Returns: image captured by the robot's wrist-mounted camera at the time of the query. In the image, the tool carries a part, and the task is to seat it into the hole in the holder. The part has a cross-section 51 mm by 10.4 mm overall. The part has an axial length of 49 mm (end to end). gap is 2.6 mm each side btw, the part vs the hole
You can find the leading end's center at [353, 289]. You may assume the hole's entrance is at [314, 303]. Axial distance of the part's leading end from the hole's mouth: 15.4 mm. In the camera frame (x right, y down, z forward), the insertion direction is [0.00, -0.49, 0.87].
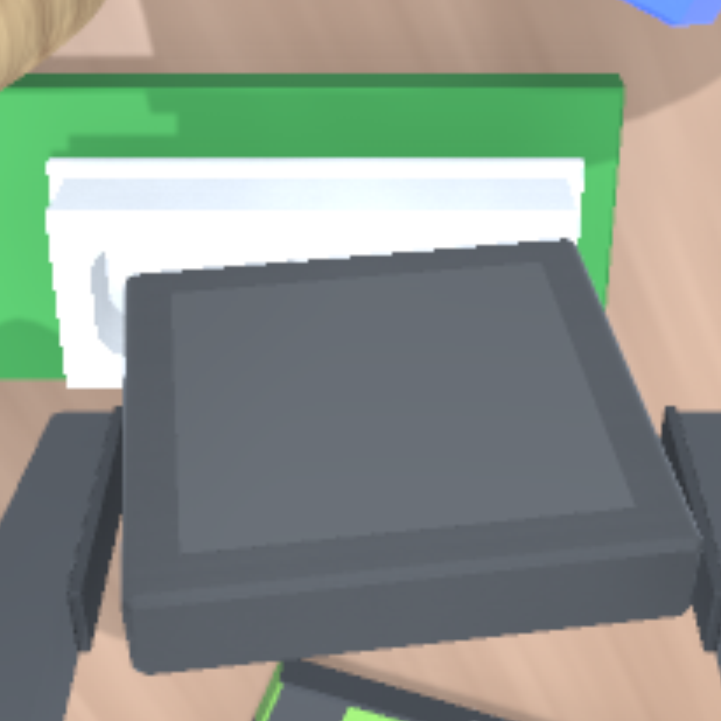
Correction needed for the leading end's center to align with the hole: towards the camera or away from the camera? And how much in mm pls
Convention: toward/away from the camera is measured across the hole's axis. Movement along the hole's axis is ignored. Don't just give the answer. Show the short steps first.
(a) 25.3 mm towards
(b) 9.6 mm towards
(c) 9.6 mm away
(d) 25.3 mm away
Leading end at [353, 289], hole at [314, 303]
Gap along the axis ≈ 15.4 mm
Pushed straight in, it lands at [355, 235]
Its miss has a component of 70.1 px towards the camera
Scale that way ≈ 7.27 px/mm
Offset = 70.1 / 7.27 = 9.6 mm
Answer: c
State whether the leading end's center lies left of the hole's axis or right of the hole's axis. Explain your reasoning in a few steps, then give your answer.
Leading end at [353, 289], hole at [314, 303]
Gap along the axis ≈ 15.4 mm
Pushed straight in, it lands at [355, 235]
Its miss has a component of 37.0 px right
Scale that way ≈ 8.0 px/mm
Offset = 37.0 / 8.0 = 4.6 mm
Answer: right
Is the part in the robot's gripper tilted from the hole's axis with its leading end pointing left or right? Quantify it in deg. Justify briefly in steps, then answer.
Leading end at [353, 289]
30 mm back along its center line: [390, 468]
If it were straight, that would be at [349, 425]
The difference has a component of 44.6 px right
At about 10.35 px/mm, that's 44.6 / 10.35 = 4.3 mm
Its rear end leans asin(4.3 / 30) = 8° that way, so its leading end points left
Answer: left, 8°
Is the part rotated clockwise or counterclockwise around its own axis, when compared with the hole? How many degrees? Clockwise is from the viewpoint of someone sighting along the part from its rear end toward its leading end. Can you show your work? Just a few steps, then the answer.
Across its leading end, its midline runs from [136, 308] to [565, 271]
Matched to the hole, that would run from [135, 304] to [564, 275]
So it's rolled about 1° counterclockwise
Answer: counterclockwise, 1°
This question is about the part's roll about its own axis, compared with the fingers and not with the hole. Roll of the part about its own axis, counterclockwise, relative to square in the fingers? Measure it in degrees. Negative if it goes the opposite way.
0
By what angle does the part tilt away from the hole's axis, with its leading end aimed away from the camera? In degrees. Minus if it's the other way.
-10
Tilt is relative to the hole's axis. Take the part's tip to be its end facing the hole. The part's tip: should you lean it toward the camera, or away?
away
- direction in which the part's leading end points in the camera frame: [-0.13, -0.63, 0.76]
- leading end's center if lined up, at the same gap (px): [309, 361]
